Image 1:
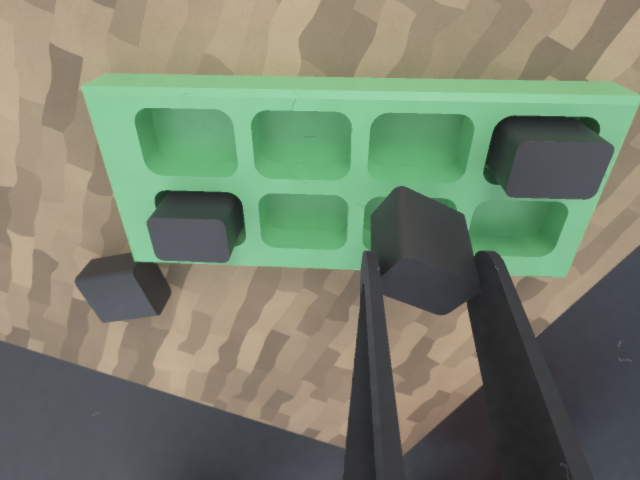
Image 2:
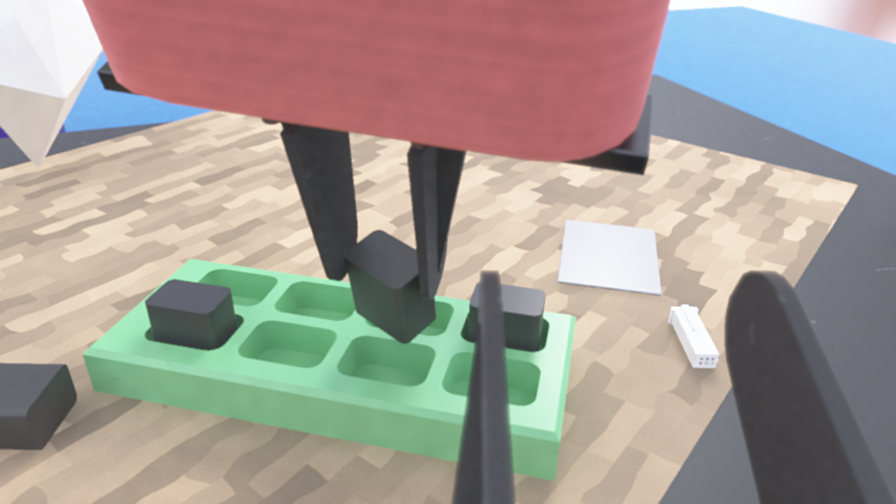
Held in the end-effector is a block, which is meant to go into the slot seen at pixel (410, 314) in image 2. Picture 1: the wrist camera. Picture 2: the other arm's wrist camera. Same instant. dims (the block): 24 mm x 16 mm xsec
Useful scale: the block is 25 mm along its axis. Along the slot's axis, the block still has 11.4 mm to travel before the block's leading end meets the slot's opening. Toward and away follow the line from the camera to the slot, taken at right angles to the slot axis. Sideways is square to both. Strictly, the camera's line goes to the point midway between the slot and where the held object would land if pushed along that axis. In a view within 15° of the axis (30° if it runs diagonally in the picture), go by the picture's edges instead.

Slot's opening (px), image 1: (419, 149)
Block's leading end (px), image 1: (417, 217)
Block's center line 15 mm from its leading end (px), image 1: (422, 257)
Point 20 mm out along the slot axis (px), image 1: (430, 180)
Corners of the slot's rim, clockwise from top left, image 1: (371, 112), (477, 114), (462, 184), (366, 181)
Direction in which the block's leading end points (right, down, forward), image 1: [0.07, -0.74, 0.67]
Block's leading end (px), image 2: (395, 313)
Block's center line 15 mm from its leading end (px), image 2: (390, 280)
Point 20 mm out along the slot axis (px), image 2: (409, 265)
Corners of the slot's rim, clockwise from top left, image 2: (380, 292), (456, 303), (442, 338), (360, 325)
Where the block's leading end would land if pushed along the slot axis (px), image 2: (396, 341)
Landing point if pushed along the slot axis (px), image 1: (412, 199)
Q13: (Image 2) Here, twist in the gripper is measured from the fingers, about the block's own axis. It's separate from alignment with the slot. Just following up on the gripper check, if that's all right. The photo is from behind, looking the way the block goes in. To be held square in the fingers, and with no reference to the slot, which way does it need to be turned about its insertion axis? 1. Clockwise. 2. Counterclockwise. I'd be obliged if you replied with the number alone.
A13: 2
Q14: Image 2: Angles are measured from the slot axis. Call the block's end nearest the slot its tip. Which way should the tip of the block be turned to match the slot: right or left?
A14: Left
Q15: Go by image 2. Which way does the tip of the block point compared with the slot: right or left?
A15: Right
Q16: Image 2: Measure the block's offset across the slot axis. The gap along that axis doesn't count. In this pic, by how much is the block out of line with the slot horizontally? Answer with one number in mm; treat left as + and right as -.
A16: +4.8 mm
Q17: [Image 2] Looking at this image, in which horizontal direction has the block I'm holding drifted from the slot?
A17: To the left.
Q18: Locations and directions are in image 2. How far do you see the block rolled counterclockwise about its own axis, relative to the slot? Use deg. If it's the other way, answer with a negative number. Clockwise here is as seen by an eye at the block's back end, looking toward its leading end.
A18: -28
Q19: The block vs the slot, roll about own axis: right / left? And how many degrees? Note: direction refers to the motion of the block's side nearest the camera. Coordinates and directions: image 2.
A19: 28° left
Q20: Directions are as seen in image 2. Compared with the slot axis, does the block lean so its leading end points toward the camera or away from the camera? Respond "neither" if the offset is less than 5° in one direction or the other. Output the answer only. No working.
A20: Away
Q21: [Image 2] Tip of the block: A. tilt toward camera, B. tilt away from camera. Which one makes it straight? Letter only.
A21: A
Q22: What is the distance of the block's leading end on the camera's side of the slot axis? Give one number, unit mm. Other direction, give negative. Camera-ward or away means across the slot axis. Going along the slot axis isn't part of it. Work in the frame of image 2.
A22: 15.4
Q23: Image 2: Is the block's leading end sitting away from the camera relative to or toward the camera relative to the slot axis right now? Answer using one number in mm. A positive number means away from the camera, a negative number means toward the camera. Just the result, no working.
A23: -15.4
